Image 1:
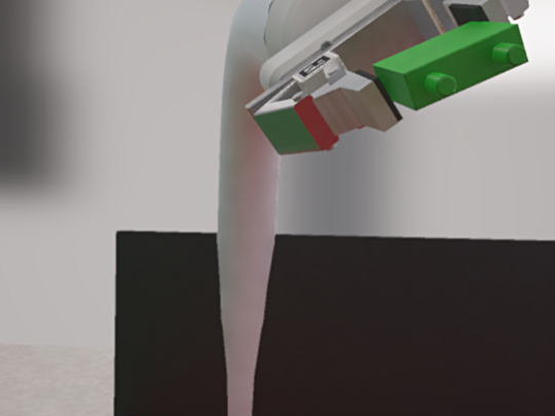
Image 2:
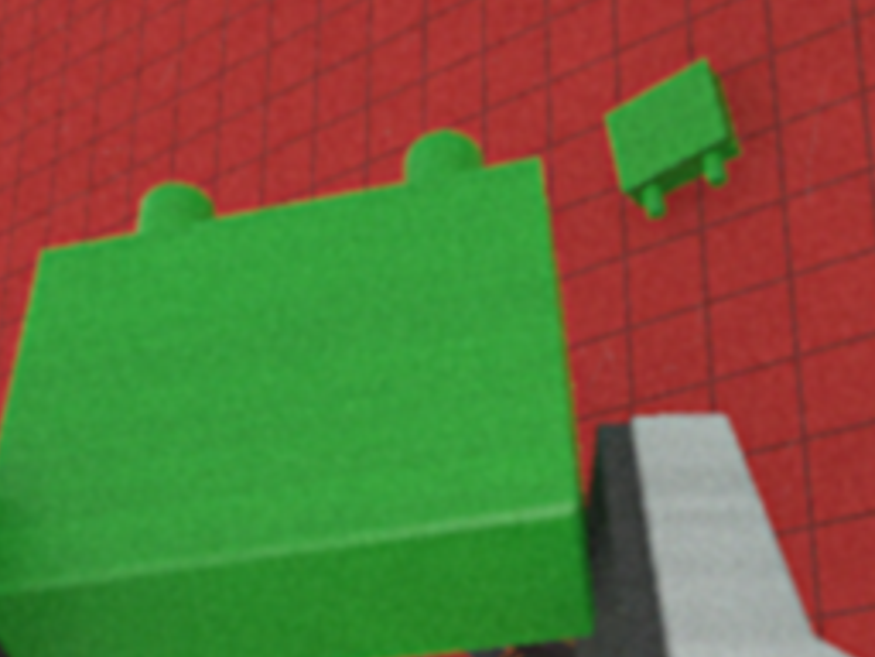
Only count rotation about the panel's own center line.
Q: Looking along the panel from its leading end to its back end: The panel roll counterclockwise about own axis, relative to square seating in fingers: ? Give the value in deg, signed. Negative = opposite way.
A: -12

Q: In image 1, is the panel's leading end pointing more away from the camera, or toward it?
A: toward
